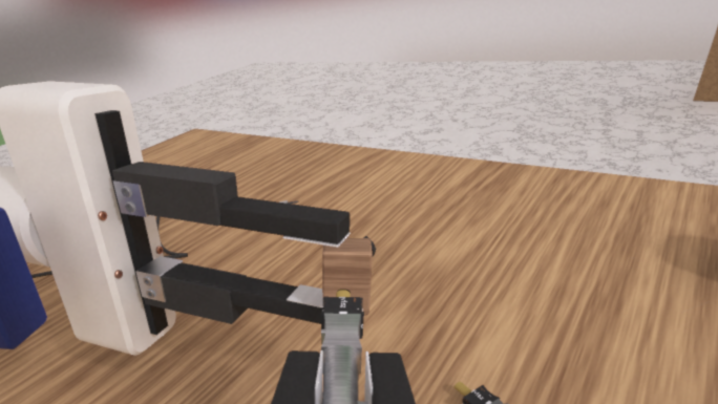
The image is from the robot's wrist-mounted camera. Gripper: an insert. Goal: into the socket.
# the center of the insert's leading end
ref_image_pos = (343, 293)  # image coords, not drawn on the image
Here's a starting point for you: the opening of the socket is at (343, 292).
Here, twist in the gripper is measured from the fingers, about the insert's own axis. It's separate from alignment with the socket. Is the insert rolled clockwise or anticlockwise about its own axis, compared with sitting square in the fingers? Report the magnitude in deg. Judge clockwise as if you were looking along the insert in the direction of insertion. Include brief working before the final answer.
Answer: Across its leading end, its midline runs from (336, 293) to (350, 293)
Square in the fingers, that would run from (336, 293) to (350, 293)
So it's rolled about 0°
=> 0°
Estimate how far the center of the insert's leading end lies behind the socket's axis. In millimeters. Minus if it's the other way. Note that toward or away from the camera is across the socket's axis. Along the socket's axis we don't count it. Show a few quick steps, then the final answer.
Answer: Leading end at (343, 293), socket at (343, 292)
Gap along the axis ≈ 13.5 mm
Pushed straight in, it lands at (343, 278)
Its miss has a component of 14.5 px toward the viewer
Scale that way ≈ 1.92 px/mm
Offset = 14.5 / 1.92 = 7.6 mm
=> -7.6
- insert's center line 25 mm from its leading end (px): (342, 327)
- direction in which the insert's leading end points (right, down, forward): [0.03, -0.51, 0.86]
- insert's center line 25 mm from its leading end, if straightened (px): (342, 327)
